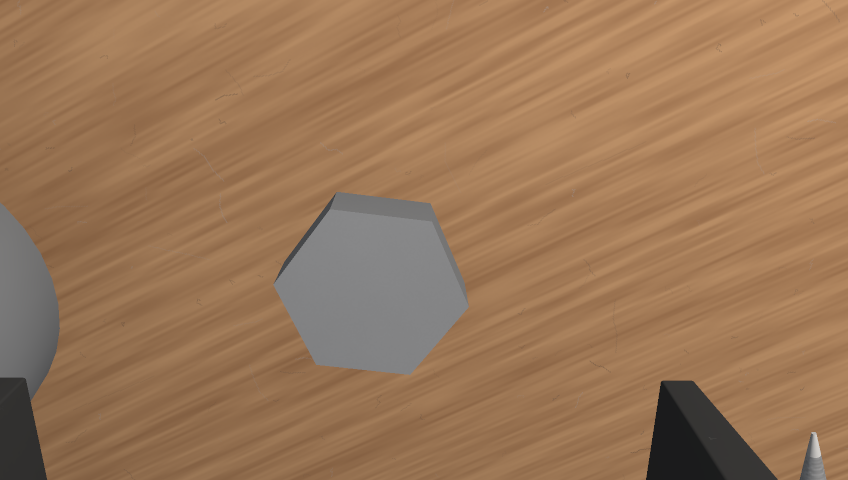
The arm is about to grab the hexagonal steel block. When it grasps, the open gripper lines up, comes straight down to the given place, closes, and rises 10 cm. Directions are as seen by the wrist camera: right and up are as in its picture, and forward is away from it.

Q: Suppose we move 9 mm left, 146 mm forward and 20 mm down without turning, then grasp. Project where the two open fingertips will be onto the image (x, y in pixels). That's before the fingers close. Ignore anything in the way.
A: (236, 377) and (498, 378)

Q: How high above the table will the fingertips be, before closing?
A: 9 mm

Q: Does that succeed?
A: No

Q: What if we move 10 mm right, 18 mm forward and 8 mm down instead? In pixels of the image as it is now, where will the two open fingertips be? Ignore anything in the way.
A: (143, 454) and (671, 456)

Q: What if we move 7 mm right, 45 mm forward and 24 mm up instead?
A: (184, 276) and (618, 279)

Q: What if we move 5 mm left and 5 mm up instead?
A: (8, 409) and (622, 411)
